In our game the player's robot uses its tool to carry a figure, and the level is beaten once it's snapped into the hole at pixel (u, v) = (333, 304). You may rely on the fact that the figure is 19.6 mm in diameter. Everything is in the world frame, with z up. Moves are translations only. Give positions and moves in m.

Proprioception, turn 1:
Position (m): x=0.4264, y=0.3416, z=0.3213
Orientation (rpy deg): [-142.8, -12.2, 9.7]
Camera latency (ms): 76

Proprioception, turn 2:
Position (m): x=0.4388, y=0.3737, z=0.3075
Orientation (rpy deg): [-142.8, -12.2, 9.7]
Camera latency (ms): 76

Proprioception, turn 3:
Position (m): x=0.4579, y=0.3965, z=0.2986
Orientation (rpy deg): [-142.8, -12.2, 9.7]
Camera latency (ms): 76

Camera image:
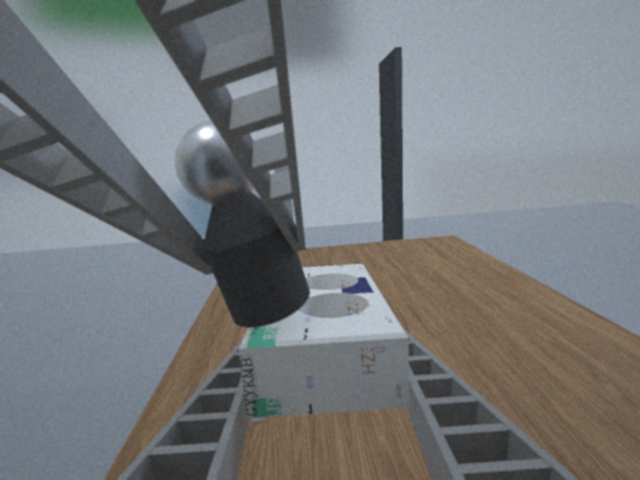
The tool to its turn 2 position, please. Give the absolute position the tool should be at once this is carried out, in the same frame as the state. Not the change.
x=0.4388, y=0.3737, z=0.3075
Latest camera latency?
76 ms
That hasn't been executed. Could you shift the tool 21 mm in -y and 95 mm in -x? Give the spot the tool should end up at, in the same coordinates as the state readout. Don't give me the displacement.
x=0.3629, y=0.3755, z=0.2986
